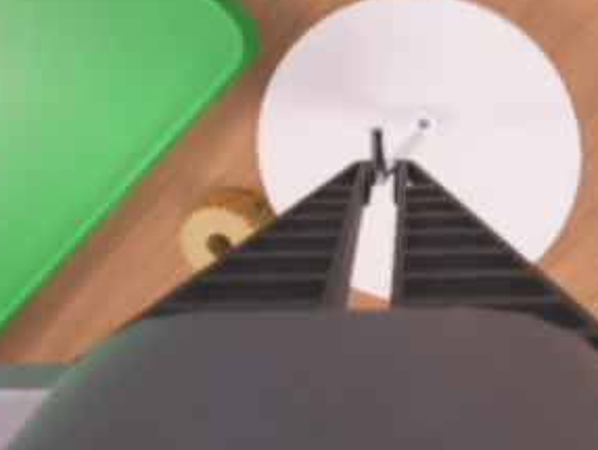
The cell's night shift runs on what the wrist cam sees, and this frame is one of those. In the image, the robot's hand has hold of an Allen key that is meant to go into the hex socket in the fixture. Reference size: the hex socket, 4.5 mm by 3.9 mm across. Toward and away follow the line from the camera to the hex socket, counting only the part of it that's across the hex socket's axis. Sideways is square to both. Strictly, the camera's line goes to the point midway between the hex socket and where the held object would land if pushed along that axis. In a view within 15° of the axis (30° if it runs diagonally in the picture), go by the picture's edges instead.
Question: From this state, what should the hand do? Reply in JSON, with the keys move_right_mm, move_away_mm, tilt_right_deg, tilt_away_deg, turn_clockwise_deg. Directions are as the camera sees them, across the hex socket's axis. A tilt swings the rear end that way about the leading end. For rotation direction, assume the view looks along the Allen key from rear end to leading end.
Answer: {"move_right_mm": -0.5, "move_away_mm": -1.0, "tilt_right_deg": 7, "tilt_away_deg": -4, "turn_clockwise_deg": -1}
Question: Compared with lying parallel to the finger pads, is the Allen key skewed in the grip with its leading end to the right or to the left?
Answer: Right
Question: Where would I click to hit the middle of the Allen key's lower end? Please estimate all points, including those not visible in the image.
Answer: (419, 136)
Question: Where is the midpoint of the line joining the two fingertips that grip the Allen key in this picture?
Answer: (384, 169)
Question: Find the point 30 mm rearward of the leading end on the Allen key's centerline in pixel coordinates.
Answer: (388, 167)
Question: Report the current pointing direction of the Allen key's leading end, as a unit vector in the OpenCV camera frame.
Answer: [0.29, -0.34, 0.89]
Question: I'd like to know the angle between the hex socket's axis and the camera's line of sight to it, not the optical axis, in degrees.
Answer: 17°
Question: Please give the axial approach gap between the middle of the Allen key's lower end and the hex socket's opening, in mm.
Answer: 10 mm
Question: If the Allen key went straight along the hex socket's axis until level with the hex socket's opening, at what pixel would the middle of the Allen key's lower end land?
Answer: (423, 127)
